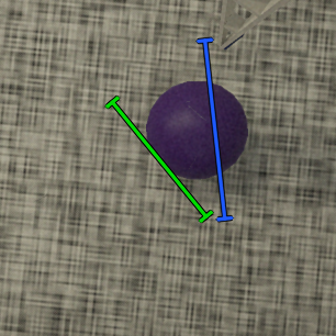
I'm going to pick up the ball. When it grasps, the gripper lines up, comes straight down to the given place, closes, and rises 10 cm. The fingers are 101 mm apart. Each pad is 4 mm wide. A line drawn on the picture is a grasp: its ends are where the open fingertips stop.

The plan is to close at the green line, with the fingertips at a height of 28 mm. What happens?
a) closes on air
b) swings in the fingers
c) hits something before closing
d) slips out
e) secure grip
d
